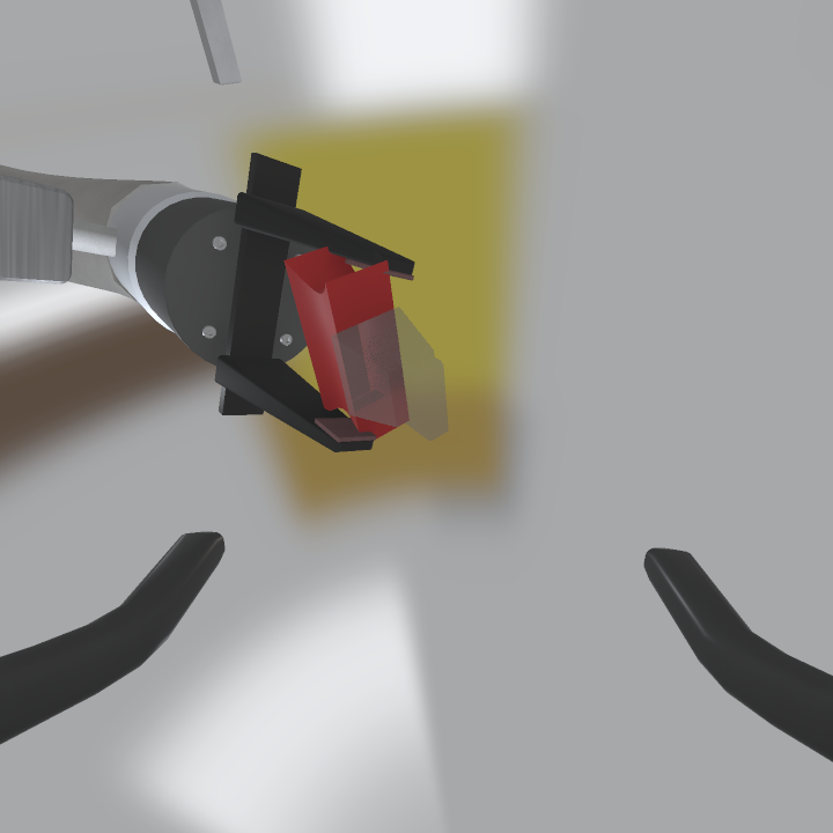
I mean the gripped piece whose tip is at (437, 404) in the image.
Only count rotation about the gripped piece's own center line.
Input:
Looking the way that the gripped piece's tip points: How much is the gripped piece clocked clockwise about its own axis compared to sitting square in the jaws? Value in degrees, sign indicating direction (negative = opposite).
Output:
28
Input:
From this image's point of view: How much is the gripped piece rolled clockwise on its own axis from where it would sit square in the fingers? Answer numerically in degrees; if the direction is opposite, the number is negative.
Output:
-28
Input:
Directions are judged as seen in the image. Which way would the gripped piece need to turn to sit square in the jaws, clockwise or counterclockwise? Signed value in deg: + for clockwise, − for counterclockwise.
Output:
28
